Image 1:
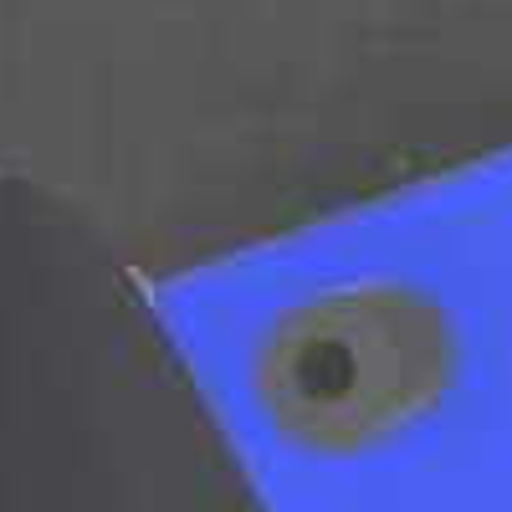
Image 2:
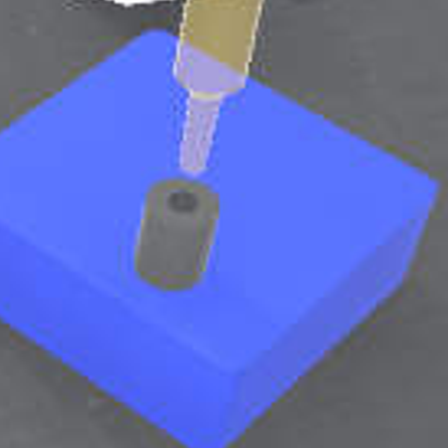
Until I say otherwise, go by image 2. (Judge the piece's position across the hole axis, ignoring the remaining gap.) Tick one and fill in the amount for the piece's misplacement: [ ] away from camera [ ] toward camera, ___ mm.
Toward camera, 12.6 mm
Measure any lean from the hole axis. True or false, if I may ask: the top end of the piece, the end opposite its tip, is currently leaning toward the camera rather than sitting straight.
False
